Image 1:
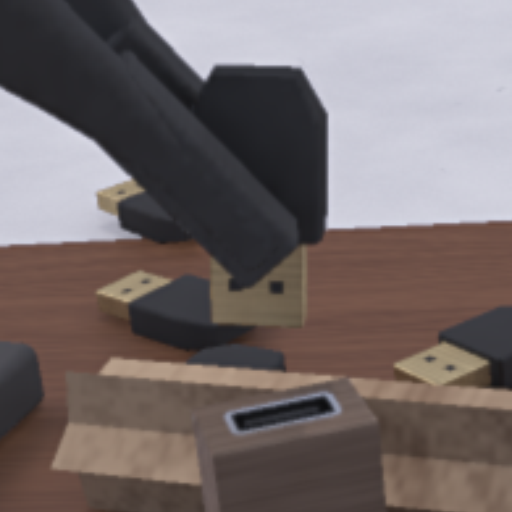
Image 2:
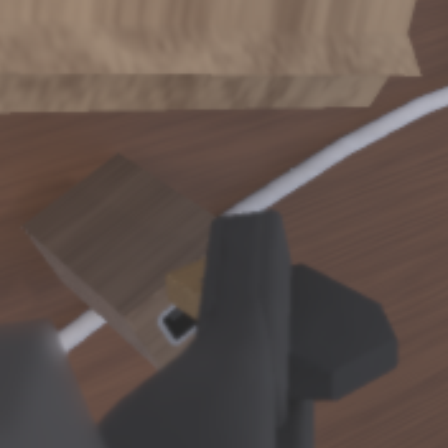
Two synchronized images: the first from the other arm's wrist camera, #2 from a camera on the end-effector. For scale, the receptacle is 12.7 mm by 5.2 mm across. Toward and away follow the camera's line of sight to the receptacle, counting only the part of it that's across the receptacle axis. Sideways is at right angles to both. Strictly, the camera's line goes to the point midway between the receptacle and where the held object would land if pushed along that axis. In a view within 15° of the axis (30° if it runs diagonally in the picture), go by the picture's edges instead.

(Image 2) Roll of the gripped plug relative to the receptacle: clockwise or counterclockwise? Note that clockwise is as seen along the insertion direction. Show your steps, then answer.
Across its tip, its midline runs from (199, 258) to (202, 287)
Matched to the receptacle, that would run from (194, 261) to (207, 283)
So it's rolled about 22° clockwise
Final answer: clockwise

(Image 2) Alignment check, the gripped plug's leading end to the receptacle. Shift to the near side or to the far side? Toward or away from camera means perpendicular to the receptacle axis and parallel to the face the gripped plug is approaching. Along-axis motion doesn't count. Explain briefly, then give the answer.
Image 2: tip at (201, 273), receptacle at (200, 304)
Image 1: tip at (259, 319), receptacle at (282, 413)
Let g be the gap along the axis, d the offset away from image 2's camera, and s the offset downward in image 2
s ≈ -3.7 mm
In image 2 it looks -2.6 mm out along the axis: 0.65 g + 0.76 d + 0.01 s = -2.6
In image 1 it looks 12.5 mm out along the axis: 0.89 g - 0.4 d - 0.21 s = 12.5
Solving: g = 8.4 mm, d = -10.6 mm
Final answer: far side

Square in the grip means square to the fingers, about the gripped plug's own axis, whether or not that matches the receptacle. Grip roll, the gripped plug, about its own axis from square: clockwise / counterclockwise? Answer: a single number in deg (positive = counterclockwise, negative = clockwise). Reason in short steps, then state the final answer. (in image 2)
Across its tip, its midline runs from (199, 258) to (202, 287)
Square in the fingers, that would run from (197, 259) to (204, 285)
So it's rolled about 10° clockwise
Final answer: -10

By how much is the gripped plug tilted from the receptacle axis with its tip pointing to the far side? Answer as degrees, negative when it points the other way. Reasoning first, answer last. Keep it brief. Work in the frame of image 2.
If it were straight, the gripped plug would be seen about 39° from end-on
It's seen about 43° from end-on
Its back end leans 43 - 39 = 4° to the far side, so its tip points to the near side
Final answer: -4
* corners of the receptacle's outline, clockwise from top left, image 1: (229, 414), (325, 395), (336, 412), (238, 432)
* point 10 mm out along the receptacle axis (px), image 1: (274, 342)
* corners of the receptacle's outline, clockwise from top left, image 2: (160, 319), (225, 266), (238, 290), (175, 342)
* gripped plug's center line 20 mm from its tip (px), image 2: (293, 327)
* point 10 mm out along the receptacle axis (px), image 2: (235, 332)
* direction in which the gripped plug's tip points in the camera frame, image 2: [-0.66, -0.39, 0.64]
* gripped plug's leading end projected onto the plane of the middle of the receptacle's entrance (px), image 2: (171, 251)
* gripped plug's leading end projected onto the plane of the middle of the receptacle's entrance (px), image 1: (266, 377)

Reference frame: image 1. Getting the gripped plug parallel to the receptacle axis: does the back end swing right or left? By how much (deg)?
5° left

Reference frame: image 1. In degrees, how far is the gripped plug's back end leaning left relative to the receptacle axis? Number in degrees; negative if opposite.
-5
